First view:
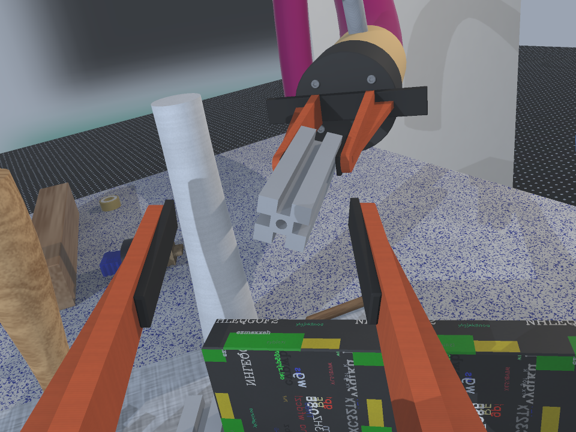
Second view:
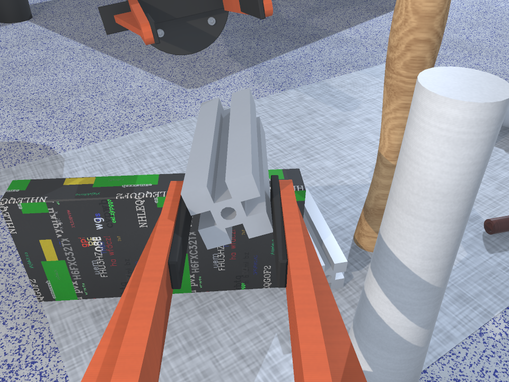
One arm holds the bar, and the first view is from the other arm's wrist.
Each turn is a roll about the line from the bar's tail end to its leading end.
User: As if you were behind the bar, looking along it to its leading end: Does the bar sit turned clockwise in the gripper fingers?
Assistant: no
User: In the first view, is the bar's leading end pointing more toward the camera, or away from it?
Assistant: toward
